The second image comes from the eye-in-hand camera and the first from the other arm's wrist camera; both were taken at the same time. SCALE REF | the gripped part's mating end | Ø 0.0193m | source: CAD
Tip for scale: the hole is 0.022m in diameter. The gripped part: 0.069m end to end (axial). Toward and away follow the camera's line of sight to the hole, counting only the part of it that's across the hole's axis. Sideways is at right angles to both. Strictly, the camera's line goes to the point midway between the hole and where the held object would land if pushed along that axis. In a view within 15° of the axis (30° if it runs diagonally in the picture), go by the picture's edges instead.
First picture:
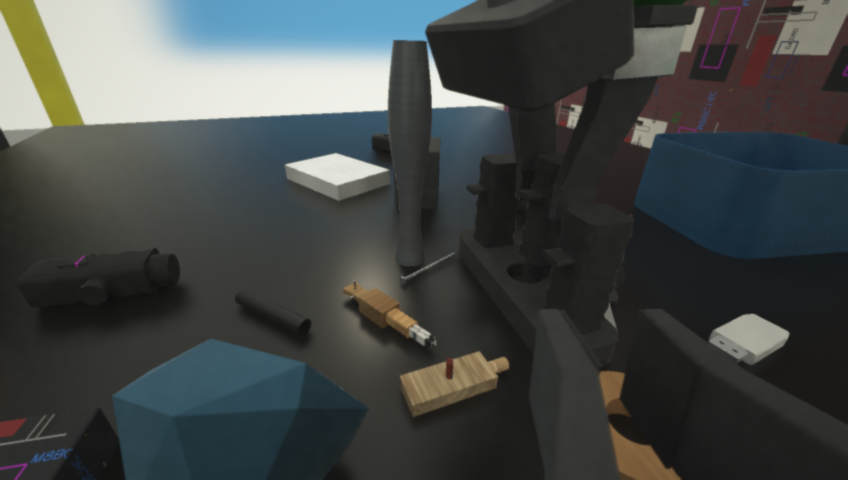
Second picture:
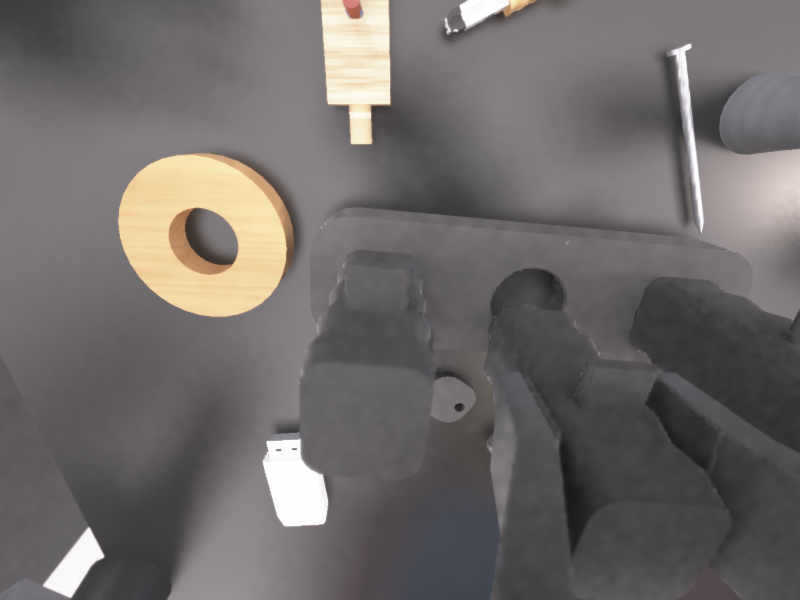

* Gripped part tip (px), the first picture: [539, 269]
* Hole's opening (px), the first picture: [525, 272]
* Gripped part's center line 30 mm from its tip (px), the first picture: [549, 225]
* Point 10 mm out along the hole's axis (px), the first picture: [528, 258]
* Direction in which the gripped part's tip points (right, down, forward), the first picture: [-0.06, 0.88, 0.46]
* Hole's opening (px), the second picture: [528, 304]
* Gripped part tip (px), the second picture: [518, 330]
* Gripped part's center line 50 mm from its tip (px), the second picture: [588, 458]
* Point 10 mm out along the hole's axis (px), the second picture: [539, 318]
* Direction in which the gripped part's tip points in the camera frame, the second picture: [0.00, -0.42, 0.91]
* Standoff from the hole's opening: 1.8 mm
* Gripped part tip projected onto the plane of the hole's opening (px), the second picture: [517, 328]
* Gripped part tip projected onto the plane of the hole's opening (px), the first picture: [538, 271]
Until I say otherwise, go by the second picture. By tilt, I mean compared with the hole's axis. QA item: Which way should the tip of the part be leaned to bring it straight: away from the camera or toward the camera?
The tip should be leaned 2° away from the camera.
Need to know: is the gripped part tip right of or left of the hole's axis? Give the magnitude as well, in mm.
Left, 6.8 mm
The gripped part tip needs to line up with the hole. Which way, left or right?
Right
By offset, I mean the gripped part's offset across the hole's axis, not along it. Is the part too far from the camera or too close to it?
Too far from the camera, by 5.1 mm.
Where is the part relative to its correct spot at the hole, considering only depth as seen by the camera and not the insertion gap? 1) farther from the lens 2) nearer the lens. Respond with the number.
1
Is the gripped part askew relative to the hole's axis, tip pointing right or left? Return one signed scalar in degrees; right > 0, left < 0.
1
